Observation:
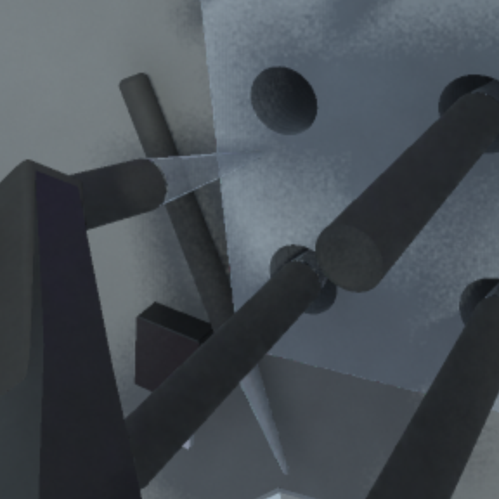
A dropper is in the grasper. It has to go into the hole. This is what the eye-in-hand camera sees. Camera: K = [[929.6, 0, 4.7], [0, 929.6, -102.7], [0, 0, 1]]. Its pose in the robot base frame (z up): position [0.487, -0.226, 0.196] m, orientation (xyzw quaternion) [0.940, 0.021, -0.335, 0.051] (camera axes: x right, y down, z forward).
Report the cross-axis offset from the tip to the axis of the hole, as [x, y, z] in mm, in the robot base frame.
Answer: [-2.0, 5.3, 0.0]

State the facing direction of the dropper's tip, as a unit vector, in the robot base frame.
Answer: [0.12, -0.12, -0.98]

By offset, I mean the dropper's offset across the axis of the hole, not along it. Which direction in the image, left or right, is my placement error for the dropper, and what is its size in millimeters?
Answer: Right, 2.0 mm

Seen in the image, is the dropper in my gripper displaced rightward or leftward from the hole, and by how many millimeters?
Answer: Rightward, 2.0 mm

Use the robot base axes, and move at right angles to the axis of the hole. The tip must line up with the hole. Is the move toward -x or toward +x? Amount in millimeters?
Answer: -x, 2.0 mm

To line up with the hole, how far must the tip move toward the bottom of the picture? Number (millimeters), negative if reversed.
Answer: -5.3

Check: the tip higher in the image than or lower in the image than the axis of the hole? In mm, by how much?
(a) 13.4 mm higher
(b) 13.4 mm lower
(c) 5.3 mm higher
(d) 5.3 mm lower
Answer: d

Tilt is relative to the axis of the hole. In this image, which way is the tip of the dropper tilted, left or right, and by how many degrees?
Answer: Right, 7 degrees

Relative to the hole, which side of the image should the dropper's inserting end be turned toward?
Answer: Left

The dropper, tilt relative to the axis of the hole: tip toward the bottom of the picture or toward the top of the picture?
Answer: down

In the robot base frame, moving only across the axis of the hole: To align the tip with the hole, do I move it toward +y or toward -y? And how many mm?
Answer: +y, 5.3 mm

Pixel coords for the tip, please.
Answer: x=258, y=154

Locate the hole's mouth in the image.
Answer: x=283, y=100

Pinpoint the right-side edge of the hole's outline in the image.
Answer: x=317, y=108

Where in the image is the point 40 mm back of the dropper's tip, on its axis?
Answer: x=111, y=193

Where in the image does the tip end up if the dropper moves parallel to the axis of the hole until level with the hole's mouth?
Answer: x=292, y=130

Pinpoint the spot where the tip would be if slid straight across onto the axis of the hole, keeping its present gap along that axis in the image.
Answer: x=248, y=122

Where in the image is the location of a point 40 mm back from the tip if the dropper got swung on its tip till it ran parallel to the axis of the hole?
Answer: x=138, y=238
